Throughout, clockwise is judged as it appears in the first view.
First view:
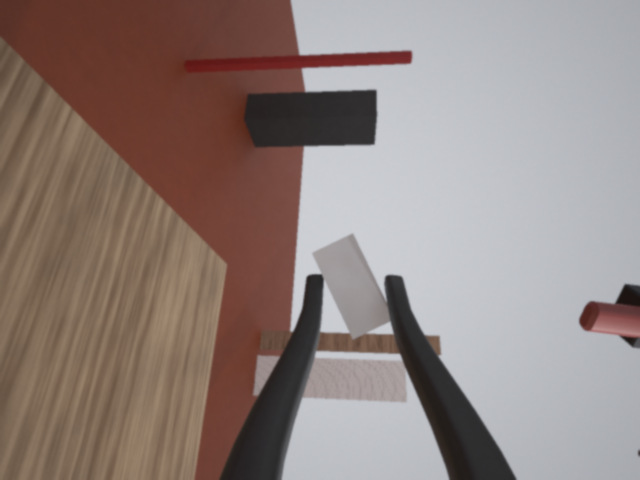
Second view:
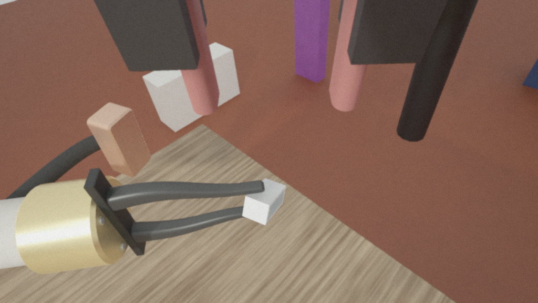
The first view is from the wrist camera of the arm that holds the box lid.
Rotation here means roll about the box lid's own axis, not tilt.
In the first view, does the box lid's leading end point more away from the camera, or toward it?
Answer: away
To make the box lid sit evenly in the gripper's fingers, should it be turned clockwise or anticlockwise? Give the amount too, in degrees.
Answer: clockwise, 26.2 deg
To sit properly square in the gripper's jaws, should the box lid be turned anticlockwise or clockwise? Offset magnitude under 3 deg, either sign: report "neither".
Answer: clockwise
